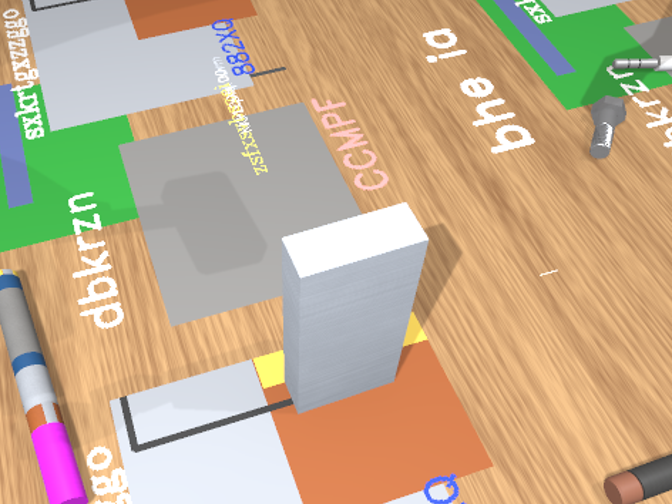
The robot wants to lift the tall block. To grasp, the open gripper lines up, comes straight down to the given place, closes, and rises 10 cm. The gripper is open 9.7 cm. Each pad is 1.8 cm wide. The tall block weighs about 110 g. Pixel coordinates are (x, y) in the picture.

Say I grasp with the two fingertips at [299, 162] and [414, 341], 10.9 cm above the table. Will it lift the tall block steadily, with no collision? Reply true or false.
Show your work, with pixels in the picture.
Way in: clear.
The fingers overlap it by 0.5 cm from their tips.
Width at the pads: 2.1 cm
Once gripped, the pads press on it head-on.
Weight: about 110 g
Center of mass: [345, 320], 0.1 cm horizontally from the middle of where it's gripped
The pads can hold that.
Answer: true
